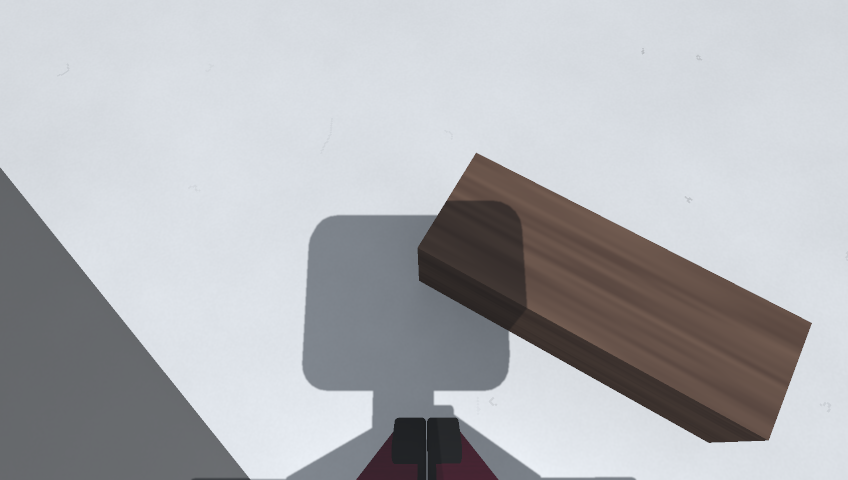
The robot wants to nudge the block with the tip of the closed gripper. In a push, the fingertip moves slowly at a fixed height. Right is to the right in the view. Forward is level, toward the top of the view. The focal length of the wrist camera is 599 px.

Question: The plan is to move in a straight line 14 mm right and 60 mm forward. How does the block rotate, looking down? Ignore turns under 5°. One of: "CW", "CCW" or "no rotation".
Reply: CW

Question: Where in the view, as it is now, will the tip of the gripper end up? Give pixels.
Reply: [480, 197]

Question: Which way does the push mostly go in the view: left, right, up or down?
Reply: up

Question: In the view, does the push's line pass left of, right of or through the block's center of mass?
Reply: Left of it
